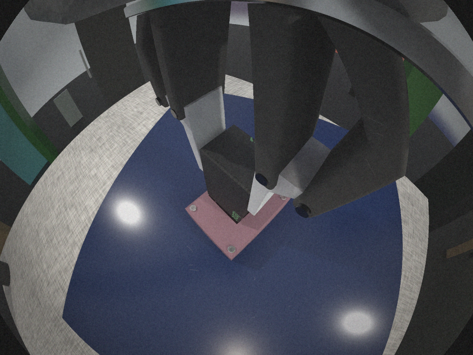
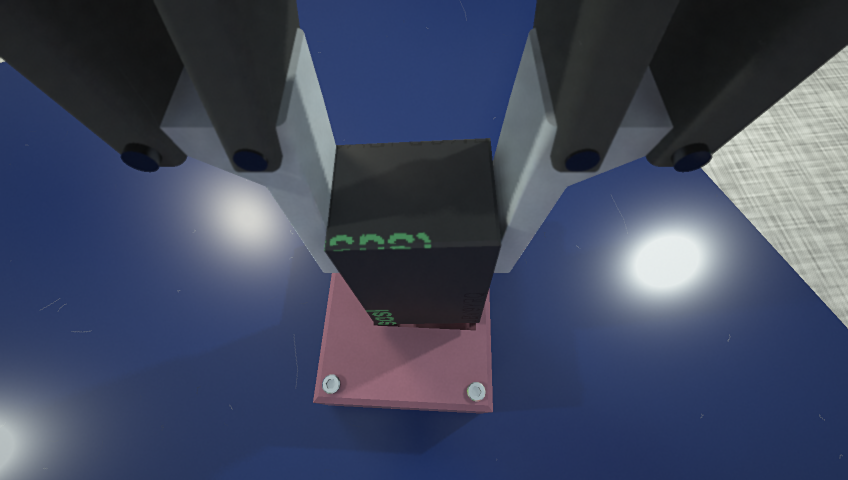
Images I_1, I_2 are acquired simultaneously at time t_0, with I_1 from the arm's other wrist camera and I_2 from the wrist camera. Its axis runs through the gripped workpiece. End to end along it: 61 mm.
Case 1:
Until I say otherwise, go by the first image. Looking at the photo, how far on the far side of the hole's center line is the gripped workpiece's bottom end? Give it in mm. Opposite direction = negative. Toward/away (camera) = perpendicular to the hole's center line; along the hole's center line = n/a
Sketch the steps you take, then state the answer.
The first image: tip at (233, 197), hole at (233, 199)
The second image: tip at (426, 286), hole at (426, 290)
Let g be the gap along the axis, d the offset away from the first image's camera, and s the offset to the right in the first image
s ≈ -0.1 mm
In the first image it looks 1.6 mm out along the axis: 0.39 g + 0.92 d = 1.6
In the second image it looks 1.2 mm out along the axis: 0.29 g - 0.68 d - 0.67 s = 1.2
Solving: g = 4.0 mm, d = 0.0 mm
Answer: 0.0
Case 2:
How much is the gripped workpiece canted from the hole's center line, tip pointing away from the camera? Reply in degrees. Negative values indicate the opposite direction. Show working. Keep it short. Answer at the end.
If it were straight, the gripped workpiece would be seen about 24° from end-on
It's seen about 20° from end-on
Its rear end leans 24 - 20 = 4° toward the camera, so its tip points away from the camera
Answer: 4
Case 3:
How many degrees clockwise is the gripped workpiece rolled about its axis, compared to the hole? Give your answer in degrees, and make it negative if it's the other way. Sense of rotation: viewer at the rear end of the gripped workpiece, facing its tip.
-3
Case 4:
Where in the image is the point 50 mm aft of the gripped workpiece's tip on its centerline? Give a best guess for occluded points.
(239, 165)
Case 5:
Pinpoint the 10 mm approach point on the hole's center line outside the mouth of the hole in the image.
(233, 194)
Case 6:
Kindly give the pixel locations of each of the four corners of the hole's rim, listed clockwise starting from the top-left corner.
(208, 195), (230, 177), (259, 203), (236, 224)
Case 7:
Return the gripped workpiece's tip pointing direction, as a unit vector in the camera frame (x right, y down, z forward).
[-0.08, 0.45, 0.89]
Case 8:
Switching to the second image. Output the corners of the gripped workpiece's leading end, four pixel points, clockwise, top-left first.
(380, 255), (472, 253), (476, 321), (378, 322)
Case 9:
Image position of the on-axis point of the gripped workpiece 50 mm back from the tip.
(415, 216)
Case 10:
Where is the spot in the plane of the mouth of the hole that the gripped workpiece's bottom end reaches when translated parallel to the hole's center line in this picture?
(426, 290)
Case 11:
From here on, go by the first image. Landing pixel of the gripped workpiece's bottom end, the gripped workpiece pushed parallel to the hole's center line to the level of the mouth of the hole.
(233, 199)
